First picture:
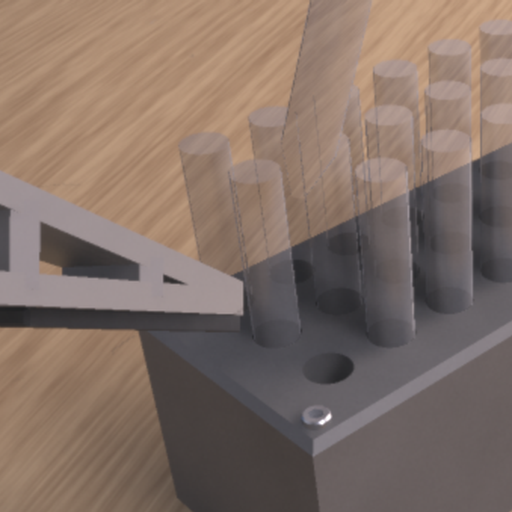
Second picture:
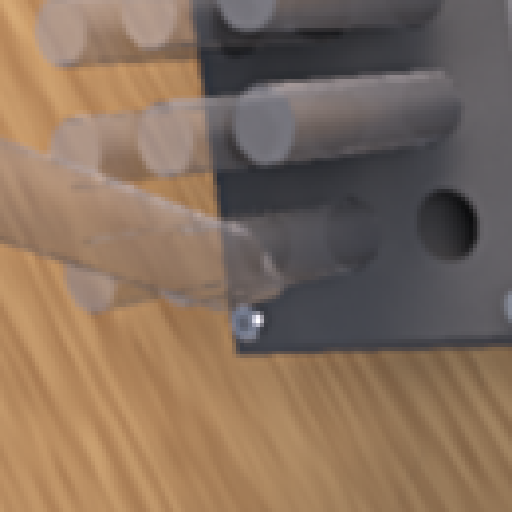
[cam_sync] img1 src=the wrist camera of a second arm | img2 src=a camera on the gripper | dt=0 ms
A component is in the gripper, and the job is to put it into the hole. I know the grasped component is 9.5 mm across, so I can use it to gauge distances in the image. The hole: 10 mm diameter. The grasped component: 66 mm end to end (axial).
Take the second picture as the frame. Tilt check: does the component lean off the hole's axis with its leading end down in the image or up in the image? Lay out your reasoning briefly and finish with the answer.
Leading end at [274, 285]
30 mm back along its center line: [104, 226]
If it were straight, that would be at [92, 328]
The difference has a component of 96.6 px up in the image
At about 9.81 px/mm, that's 96.6 / 9.81 = 9.8 mm
Its back end leans asin(9.8 / 30) = 19° that way, so its leading end points down in the image
=> down
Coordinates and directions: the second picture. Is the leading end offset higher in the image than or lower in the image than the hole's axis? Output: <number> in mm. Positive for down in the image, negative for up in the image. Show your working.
Leading end at [274, 285], hole at [447, 225]
Gap along the axis ≈ 38.6 mm
Pushed straight in, it lands at [451, 244]
Its miss has a component of 19.6 px down in the image
Scale that way ≈ 7.47 px/mm
Offset = 19.6 / 7.47 = 2.6 mm
=> 2.6
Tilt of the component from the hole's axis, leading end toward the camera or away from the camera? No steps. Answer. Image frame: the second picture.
away
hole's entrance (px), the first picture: [328, 368]
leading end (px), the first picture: [298, 196]
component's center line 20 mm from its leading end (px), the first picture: [323, 81]
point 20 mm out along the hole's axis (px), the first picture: [319, 281]
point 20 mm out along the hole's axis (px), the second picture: [362, 243]
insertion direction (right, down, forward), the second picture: [0.62, -0.01, 0.78]
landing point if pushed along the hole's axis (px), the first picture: [318, 374]
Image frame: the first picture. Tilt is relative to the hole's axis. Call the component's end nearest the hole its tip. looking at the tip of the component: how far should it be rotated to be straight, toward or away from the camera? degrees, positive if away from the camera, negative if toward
+9°
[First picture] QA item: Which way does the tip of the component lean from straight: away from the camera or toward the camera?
The tip leans 9° toward the camera.
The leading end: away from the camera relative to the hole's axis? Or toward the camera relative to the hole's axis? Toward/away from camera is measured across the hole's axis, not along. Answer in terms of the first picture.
toward
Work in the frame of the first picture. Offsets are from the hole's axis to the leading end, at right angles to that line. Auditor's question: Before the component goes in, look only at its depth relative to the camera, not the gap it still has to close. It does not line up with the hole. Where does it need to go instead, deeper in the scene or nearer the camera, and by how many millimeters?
Deeper in the scene, 1.7 mm
